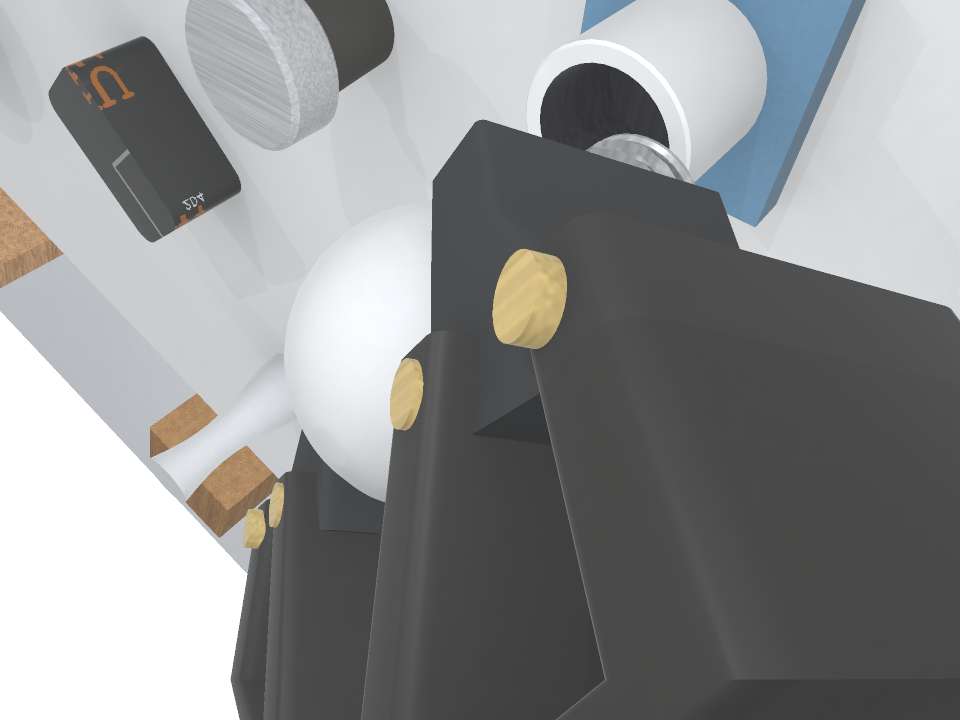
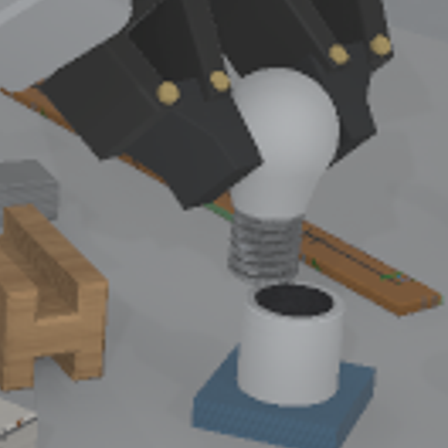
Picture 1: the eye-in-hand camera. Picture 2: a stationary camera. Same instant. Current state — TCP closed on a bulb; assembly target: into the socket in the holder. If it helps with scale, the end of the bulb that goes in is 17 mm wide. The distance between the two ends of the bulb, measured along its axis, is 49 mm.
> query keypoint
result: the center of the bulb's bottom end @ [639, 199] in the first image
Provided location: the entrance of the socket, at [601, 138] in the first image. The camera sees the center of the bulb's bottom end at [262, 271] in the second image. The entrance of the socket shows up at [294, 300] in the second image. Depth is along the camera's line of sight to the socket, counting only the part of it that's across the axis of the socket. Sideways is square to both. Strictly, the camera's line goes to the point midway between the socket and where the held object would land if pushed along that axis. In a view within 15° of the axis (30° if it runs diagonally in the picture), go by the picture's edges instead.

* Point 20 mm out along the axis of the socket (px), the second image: [302, 220]
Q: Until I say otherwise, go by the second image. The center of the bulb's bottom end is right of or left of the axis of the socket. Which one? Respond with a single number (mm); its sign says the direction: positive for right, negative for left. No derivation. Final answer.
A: -8.0
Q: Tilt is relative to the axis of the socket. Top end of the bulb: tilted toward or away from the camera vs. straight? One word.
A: toward
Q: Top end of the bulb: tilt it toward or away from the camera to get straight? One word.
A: away
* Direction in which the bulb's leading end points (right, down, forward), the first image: [0.63, -0.53, 0.57]
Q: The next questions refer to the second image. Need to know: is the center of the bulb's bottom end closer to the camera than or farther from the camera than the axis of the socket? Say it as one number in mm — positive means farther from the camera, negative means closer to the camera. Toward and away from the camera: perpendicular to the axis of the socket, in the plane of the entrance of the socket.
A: 4.2
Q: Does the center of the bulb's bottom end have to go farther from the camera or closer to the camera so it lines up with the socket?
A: Closer
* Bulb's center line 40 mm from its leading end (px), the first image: [407, 384]
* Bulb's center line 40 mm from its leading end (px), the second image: [278, 111]
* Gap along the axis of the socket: 4.8 mm
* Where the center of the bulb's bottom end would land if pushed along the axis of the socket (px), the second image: [261, 289]
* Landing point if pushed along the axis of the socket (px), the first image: [659, 181]
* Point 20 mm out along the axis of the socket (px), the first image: [503, 213]
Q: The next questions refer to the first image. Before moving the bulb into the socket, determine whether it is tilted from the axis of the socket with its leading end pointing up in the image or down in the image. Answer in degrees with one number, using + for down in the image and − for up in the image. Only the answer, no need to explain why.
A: 2.0
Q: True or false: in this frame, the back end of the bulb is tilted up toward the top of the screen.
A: True
